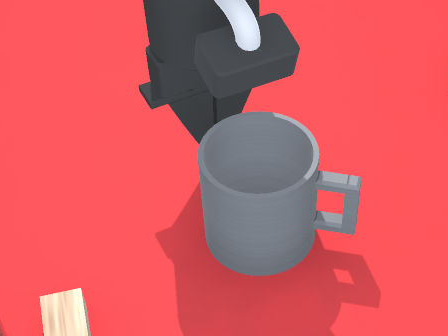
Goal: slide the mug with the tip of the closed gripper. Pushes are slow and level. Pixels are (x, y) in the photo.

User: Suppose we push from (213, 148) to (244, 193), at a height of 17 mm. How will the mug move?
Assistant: It slides along with almost no turn.
